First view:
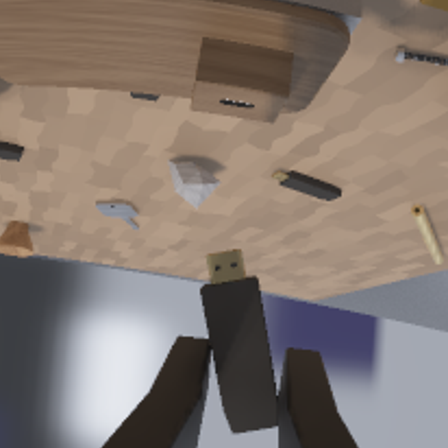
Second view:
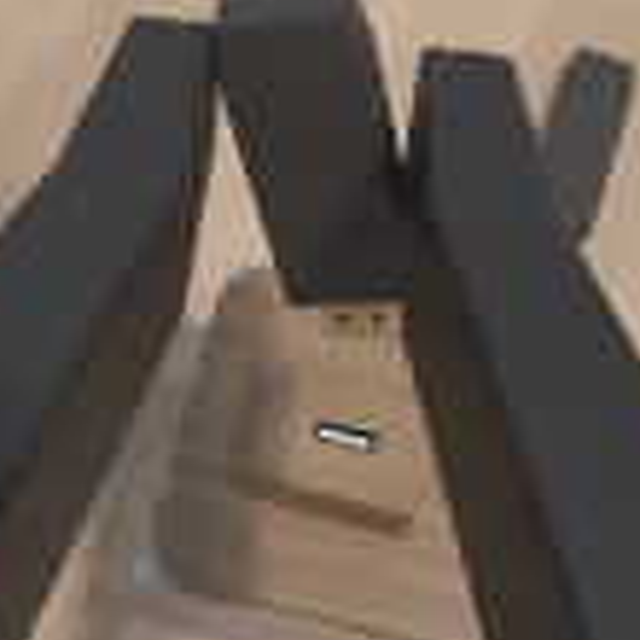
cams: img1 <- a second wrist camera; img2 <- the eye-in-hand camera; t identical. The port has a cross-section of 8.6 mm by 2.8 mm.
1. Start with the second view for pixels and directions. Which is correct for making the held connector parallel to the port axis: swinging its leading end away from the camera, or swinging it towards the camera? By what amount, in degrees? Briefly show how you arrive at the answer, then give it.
Leading end at [366, 328]
30 mm back along its center line: [311, 118]
If it were straight, that would be at [399, 200]
The difference has a component of 69.8 px away from the camera
At about 10.06 px/mm, that's 69.8 / 10.06 = 6.9 mm
Its rear end leans asin(6.9 / 30) = 13° that way, so its leading end points towards the camera
Final answer: 13 degrees away

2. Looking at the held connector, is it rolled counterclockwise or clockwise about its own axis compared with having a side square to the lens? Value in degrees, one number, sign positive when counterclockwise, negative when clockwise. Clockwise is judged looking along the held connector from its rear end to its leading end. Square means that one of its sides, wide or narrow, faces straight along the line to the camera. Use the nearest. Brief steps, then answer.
Across its leading end, its midline runs from [328, 329] to [405, 326]
Square to the camera, that would run from [328, 338] to [404, 318]
So it's rolled about 16° clockwise
Final answer: -16

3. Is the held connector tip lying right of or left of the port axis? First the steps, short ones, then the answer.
Leading end at [366, 328], port at [346, 436]
Gap along the axis ≈ 37.5 mm
Pushed straight in, it lands at [339, 435]
Its miss has a component of 7.4 px left
Scale that way ≈ 7.82 px/mm
Offset = 7.4 / 7.82 = 0.9 mm
Final answer: Left
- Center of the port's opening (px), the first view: [237, 103]
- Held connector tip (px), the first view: [223, 251]
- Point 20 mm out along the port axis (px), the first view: [227, 178]
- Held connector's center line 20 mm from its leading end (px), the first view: [238, 335]
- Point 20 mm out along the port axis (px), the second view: [360, 385]
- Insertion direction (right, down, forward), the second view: [-0.06, 0.46, 0.89]
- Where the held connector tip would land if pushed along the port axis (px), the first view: [241, 104]
